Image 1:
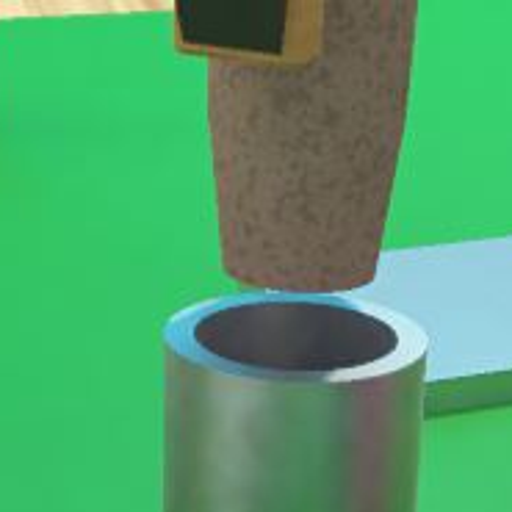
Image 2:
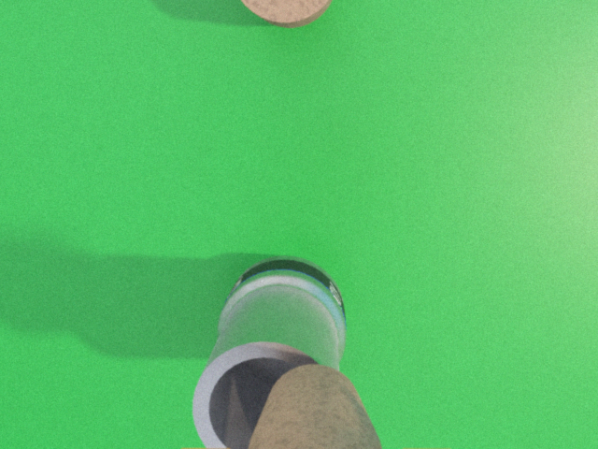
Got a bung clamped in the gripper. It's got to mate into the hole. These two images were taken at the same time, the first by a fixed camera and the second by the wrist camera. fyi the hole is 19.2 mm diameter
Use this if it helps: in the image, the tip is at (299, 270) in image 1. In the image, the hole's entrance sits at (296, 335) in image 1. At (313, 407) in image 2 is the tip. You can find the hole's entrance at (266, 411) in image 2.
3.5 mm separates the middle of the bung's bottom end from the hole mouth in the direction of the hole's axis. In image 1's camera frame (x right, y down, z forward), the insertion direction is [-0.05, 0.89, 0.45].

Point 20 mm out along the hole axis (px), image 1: (304, 123)
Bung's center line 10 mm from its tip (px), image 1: (304, 167)
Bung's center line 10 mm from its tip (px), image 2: (314, 441)
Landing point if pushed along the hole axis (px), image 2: (314, 397)
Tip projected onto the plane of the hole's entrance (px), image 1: (297, 305)

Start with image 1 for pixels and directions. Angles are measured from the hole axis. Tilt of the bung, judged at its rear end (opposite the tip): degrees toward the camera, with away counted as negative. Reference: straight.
-2°

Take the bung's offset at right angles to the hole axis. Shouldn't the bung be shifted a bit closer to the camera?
Yes
